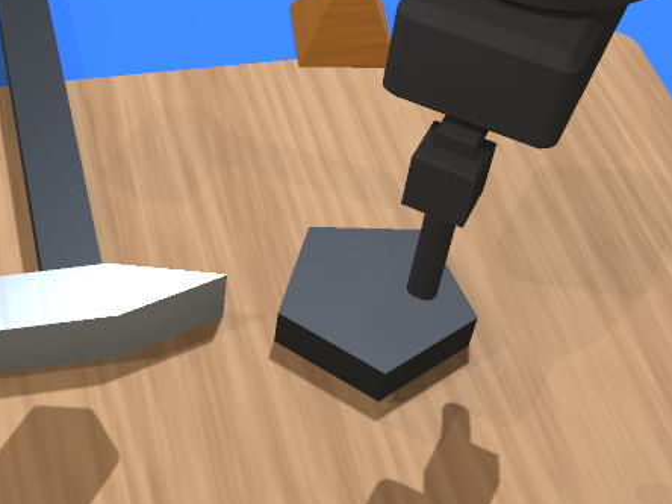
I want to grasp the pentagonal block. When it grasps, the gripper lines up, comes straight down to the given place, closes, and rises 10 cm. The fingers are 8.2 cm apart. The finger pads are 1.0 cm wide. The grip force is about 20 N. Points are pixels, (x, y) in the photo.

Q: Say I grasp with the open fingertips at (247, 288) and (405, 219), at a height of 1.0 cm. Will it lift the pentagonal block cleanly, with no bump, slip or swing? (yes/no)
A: no
